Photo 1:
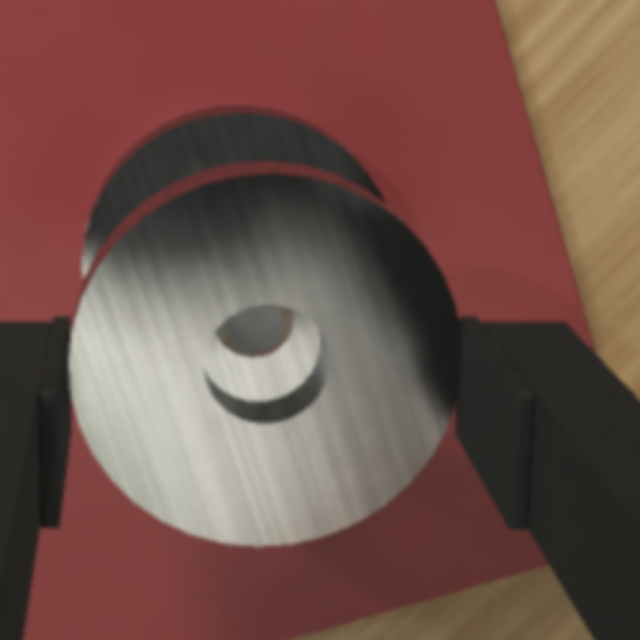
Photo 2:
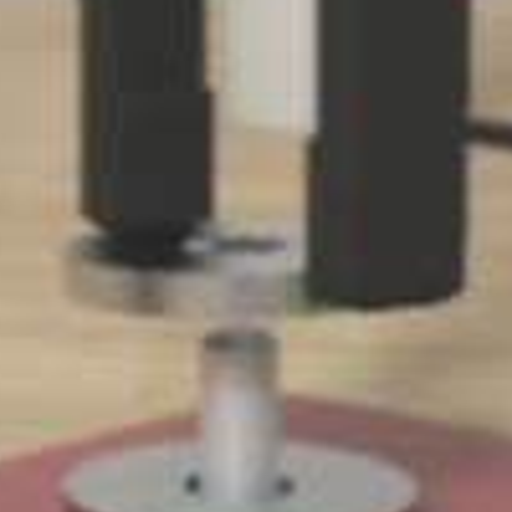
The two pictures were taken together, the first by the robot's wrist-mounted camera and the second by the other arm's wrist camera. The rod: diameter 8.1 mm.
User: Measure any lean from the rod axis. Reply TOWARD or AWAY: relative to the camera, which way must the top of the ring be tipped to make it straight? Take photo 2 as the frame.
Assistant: TOWARD
